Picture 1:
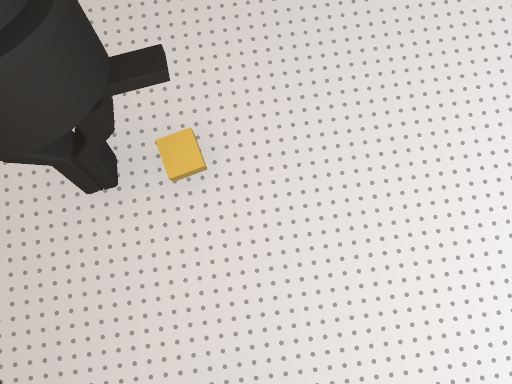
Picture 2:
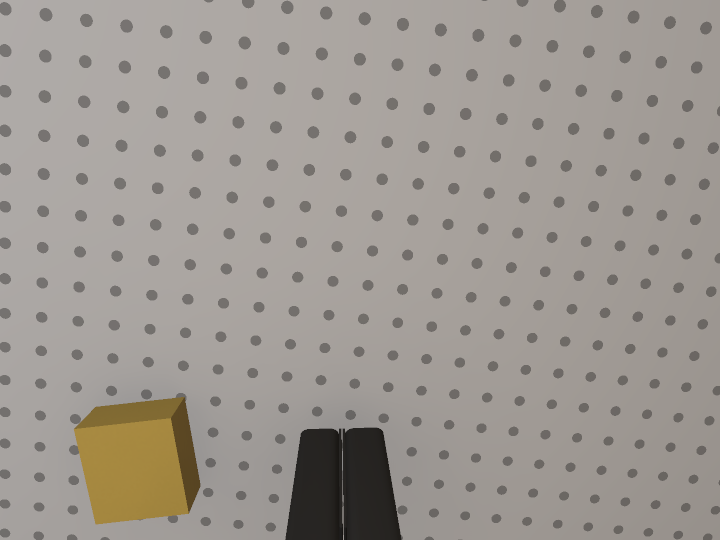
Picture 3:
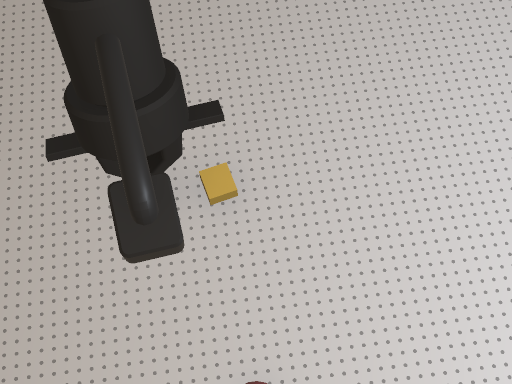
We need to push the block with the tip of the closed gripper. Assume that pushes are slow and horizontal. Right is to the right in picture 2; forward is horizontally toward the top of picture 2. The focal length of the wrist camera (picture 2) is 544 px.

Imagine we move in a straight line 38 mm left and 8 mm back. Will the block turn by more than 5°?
Yes.
